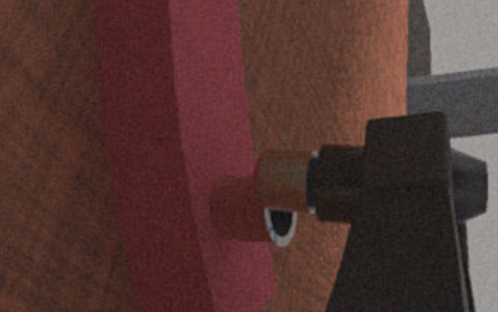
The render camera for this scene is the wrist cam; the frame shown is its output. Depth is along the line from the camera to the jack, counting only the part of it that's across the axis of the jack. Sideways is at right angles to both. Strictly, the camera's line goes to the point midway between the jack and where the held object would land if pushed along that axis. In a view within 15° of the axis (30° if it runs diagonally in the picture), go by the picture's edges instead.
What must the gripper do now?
Swing the gripped plug's rear end 5.6° toward the top of the picture and 7.4° nearer to the camera, pivoting on its tip. Shift the gripped plug 7 mm toward the bottom of the picture and 12 mm further from the camera. Then slide it straight in.
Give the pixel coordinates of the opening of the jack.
(281, 208)
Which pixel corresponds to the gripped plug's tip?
(260, 177)
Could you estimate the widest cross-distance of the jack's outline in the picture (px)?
57
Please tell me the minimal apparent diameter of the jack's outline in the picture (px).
24
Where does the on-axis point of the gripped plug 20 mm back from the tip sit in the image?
(351, 184)
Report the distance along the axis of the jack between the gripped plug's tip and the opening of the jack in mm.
1 mm
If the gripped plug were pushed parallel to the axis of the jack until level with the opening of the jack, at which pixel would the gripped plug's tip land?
(256, 177)
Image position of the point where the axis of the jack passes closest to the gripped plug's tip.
(285, 208)
